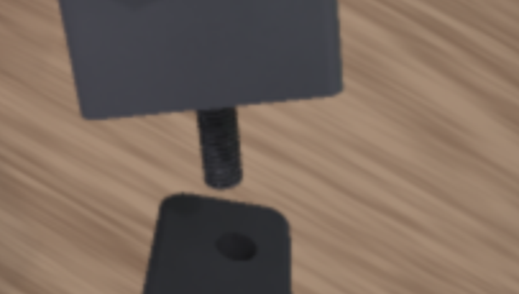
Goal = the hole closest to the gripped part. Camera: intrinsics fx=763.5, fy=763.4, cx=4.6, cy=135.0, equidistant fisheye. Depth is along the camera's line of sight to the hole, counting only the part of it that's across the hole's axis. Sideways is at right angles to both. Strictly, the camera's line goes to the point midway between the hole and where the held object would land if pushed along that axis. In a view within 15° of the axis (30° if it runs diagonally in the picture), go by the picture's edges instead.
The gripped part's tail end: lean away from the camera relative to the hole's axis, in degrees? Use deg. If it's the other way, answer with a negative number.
2
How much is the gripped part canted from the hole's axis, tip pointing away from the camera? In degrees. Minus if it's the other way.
-2
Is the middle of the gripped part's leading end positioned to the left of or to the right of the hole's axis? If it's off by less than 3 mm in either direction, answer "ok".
Left
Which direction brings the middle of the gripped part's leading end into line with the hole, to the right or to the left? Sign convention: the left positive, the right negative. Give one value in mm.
-4.3
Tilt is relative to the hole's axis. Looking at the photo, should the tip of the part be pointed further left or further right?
It should be pointed further left.
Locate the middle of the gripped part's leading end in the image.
(223, 180)
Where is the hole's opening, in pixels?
(236, 246)
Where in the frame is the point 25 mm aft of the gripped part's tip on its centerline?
(204, 18)
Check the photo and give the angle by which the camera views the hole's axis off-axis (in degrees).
51 degrees
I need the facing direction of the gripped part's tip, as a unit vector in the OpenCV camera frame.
[0.22, 0.88, 0.42]
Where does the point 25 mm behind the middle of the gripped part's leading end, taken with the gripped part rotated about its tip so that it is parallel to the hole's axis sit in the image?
(255, 24)
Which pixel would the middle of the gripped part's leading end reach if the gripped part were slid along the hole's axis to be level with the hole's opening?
(210, 237)
